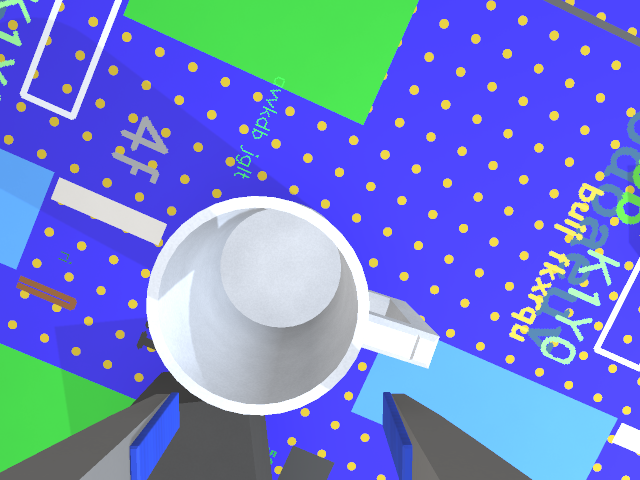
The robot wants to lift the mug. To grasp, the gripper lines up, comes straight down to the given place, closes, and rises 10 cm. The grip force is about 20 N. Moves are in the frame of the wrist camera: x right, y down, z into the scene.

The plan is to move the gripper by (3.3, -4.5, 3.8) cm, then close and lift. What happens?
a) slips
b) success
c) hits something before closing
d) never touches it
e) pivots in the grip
b
